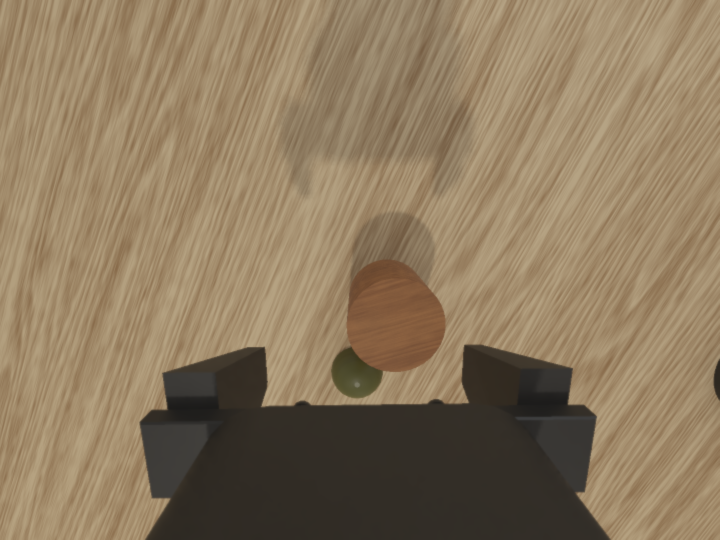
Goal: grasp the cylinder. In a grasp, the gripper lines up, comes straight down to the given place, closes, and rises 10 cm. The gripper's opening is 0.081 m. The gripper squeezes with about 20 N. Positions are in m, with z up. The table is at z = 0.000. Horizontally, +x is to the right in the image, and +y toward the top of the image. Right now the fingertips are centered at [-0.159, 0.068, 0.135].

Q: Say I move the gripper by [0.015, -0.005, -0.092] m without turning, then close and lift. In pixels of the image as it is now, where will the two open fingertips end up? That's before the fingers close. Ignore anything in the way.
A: [325, 307] and [441, 305]

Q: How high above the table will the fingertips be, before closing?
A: 0.043 m

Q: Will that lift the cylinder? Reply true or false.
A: true
